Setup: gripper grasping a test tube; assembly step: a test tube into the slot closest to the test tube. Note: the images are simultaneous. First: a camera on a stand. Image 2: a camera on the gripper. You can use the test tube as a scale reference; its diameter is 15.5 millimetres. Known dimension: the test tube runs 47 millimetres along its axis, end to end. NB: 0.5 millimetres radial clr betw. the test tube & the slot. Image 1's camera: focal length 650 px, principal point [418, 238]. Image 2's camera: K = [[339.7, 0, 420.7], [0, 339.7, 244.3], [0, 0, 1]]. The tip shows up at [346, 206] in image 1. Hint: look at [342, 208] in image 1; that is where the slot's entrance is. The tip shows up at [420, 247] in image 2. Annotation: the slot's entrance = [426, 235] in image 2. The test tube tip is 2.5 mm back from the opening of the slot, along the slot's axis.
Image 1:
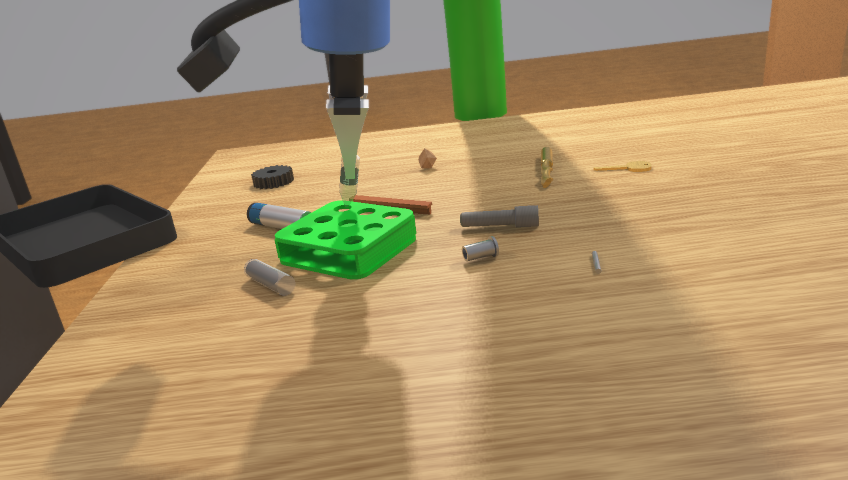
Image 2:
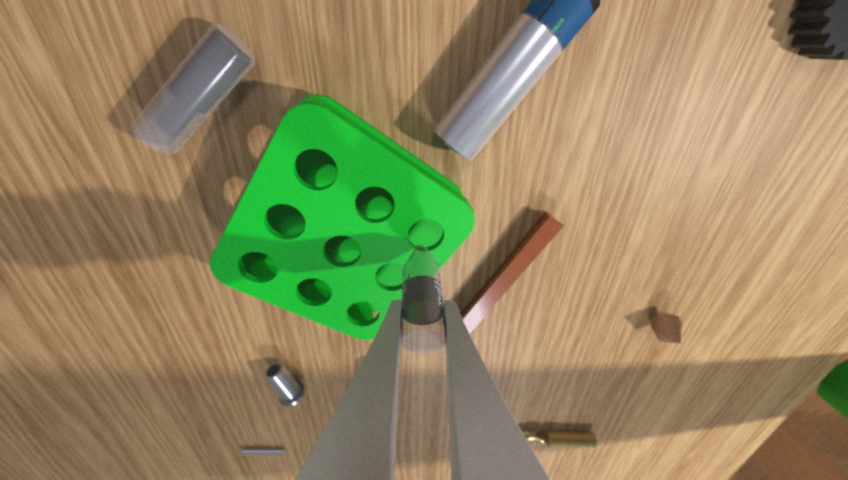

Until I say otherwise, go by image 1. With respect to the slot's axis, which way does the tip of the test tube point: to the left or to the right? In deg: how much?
12° left
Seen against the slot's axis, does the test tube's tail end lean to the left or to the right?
right
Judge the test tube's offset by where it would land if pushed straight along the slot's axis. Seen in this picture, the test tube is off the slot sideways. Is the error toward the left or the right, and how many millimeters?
Toward the right, 4.0 mm
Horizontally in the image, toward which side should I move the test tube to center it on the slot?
The left.
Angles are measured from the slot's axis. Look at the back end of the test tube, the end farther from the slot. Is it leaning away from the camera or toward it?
Toward it
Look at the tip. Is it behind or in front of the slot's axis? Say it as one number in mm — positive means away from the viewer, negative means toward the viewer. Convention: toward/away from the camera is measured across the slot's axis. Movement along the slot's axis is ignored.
-3.1
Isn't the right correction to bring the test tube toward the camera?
No
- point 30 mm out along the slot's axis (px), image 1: [337, 176]
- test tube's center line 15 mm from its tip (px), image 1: [348, 190]
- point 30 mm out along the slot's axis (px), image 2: [436, 275]
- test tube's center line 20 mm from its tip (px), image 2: [421, 281]
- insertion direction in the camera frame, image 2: [-0.11, -0.51, 0.85]
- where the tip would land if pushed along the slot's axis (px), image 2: [420, 244]
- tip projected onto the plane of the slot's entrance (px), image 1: [347, 208]
